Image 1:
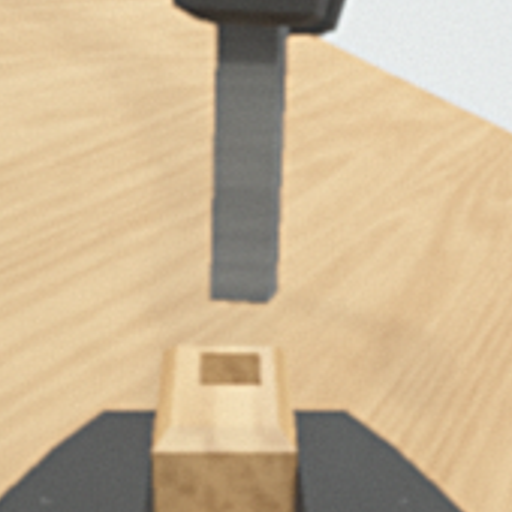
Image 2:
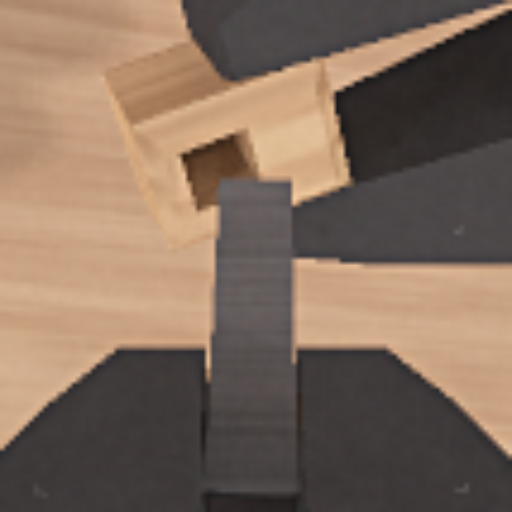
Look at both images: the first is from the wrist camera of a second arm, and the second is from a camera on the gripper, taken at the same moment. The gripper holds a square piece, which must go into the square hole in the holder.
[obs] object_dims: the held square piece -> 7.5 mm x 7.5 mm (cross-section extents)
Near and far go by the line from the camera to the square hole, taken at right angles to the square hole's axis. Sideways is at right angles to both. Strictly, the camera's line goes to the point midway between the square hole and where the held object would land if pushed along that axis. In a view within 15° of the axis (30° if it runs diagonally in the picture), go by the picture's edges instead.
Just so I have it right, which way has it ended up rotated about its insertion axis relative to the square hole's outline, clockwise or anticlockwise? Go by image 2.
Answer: Clockwise
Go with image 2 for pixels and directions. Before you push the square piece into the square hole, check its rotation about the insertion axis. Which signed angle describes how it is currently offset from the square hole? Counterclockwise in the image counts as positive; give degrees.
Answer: -13°
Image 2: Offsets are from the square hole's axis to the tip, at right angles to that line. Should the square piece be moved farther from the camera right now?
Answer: Yes
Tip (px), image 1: x=244, y=297
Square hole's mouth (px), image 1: x=230, y=368
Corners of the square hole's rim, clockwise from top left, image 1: x=200, y=352, x=259, y=352, x=261, y=386, x=199, y=386
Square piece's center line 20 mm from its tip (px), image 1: x=249, y=138
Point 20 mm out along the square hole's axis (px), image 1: x=230, y=234
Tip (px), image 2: x=255, y=206
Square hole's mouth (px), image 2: x=222, y=170
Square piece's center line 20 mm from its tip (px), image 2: x=253, y=326
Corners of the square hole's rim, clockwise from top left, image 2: x=179, y=153, x=247, y=127, x=263, y=186, x=197, y=212
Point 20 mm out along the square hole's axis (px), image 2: x=280, y=265
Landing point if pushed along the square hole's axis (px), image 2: x=223, y=155
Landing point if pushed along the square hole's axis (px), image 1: x=243, y=371
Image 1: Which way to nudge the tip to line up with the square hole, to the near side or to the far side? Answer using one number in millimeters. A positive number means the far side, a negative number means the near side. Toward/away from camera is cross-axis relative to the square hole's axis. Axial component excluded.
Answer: 1
